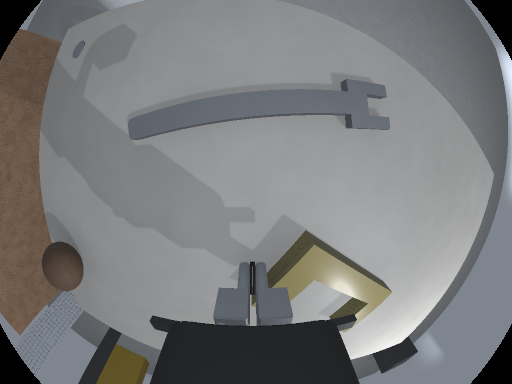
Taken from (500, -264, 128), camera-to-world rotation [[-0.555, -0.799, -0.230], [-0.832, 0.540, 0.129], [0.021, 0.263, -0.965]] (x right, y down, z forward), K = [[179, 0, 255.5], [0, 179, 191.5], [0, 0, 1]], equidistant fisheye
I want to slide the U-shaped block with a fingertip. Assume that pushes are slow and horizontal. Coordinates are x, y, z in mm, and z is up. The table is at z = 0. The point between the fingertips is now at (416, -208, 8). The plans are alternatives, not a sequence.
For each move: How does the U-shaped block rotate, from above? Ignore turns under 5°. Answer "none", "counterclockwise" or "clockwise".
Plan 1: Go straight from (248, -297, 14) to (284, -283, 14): none
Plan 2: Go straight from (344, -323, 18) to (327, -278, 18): clockwise
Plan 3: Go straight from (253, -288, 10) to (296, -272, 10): none
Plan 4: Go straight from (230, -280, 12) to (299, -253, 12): clockwise
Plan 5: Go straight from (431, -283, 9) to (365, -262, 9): counterclockwise
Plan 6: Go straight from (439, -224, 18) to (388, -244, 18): none
